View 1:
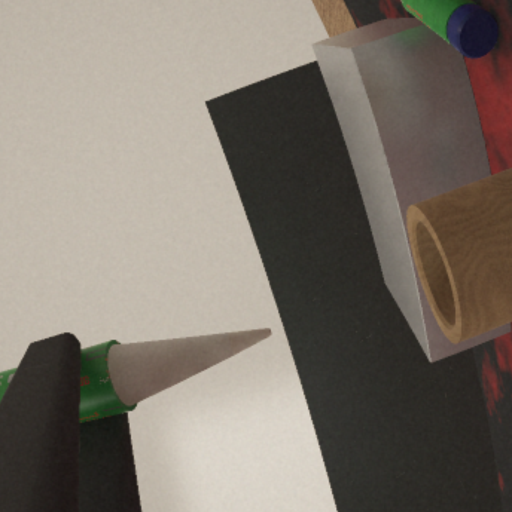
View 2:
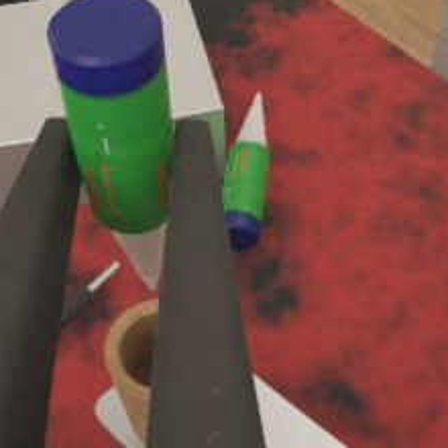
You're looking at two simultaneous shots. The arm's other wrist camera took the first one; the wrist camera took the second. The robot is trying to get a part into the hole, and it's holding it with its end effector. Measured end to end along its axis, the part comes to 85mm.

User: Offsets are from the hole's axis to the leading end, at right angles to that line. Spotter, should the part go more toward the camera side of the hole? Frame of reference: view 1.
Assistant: No
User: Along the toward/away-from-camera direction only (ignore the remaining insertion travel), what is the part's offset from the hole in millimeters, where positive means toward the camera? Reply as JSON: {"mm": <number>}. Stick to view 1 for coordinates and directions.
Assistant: {"mm": 1.7}
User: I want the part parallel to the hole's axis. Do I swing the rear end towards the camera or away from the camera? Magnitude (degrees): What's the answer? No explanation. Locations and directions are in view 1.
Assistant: 0°
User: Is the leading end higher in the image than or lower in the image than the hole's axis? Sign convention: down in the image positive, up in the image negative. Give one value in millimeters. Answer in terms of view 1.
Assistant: +0.2
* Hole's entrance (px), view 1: [433, 274]
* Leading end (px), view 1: [270, 331]
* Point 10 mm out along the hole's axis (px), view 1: [394, 288]
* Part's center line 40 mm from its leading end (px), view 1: [117, 376]
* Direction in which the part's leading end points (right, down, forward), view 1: [0.91, -0.33, -0.26]
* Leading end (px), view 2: [152, 286]
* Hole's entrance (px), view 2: [163, 348]
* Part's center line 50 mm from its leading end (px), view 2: [127, 161]
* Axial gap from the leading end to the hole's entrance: 41.1 mm
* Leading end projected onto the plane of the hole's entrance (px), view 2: [166, 352]
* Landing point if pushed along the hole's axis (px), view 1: [434, 274]
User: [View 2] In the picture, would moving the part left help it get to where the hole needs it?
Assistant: Yes
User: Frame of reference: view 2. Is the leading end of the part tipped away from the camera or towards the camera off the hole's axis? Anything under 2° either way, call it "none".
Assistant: none
